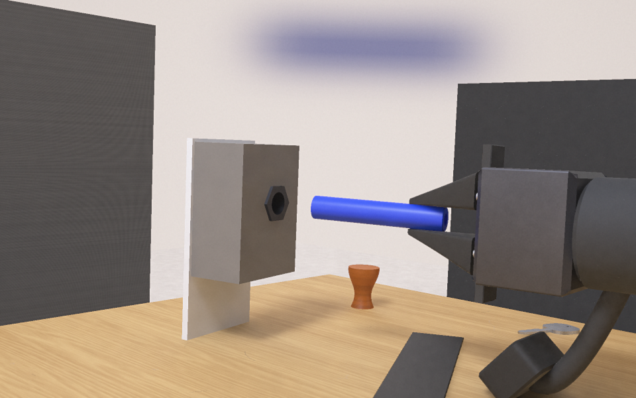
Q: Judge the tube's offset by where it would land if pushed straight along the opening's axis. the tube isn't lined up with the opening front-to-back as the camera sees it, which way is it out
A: forward, toward the camera
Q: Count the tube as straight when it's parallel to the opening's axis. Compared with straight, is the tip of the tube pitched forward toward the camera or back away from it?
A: The tip is pitched forward toward the camera.
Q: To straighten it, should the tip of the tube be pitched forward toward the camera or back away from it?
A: The tip should be pitched back away from the camera.
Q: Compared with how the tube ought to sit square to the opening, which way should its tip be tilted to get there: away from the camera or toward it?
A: Away from the camera
